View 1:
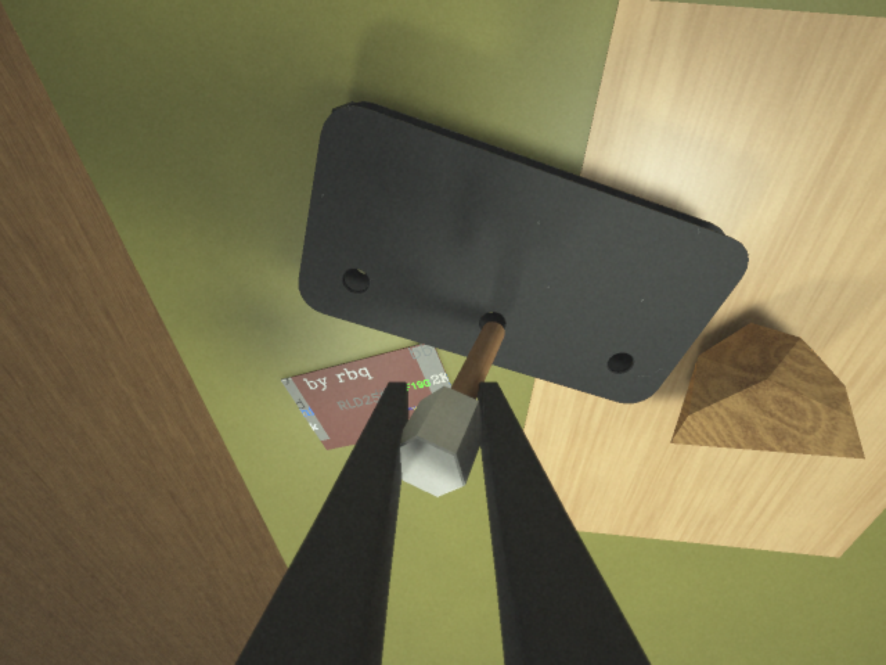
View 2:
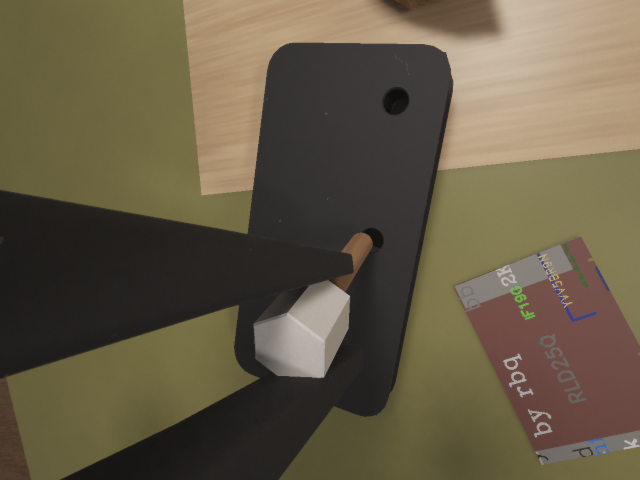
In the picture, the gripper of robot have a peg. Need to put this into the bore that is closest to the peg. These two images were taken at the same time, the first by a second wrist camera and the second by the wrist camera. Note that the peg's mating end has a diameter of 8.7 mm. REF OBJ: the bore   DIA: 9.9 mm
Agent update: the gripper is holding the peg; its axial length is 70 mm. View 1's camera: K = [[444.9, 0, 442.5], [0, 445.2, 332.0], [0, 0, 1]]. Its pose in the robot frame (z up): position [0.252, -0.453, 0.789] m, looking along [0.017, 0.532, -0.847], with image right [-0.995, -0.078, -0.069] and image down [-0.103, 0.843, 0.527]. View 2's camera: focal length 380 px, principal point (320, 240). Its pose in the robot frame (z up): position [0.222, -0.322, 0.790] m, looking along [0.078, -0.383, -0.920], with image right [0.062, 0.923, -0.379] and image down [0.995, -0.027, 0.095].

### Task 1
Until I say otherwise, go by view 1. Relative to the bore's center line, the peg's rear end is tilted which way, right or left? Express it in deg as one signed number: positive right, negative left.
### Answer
-15.1

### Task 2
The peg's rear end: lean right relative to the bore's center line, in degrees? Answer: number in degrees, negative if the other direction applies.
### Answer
-15.1

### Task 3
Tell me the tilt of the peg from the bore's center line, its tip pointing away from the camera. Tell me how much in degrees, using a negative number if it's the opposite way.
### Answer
2.4

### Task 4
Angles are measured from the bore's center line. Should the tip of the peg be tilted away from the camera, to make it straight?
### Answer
No

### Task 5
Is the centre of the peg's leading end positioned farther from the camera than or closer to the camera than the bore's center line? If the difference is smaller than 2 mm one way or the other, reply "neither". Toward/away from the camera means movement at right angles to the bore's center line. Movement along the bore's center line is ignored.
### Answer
neither
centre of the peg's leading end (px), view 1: (493, 331)
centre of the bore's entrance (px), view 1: (492, 323)
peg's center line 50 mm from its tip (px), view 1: (452, 416)
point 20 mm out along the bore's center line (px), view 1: (494, 352)
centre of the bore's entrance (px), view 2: (371, 240)
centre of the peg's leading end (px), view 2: (361, 243)
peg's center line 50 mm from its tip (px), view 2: (317, 307)
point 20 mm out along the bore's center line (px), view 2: (357, 245)
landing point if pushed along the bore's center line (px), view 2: (367, 240)
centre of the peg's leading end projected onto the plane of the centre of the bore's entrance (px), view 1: (492, 320)
